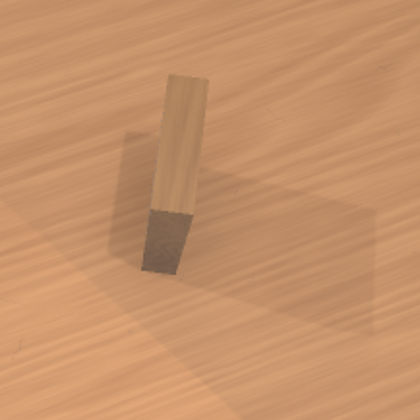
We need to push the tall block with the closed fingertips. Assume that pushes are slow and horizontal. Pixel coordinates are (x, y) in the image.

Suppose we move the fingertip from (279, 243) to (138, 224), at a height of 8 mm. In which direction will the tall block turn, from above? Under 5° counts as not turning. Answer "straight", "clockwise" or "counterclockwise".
clockwise
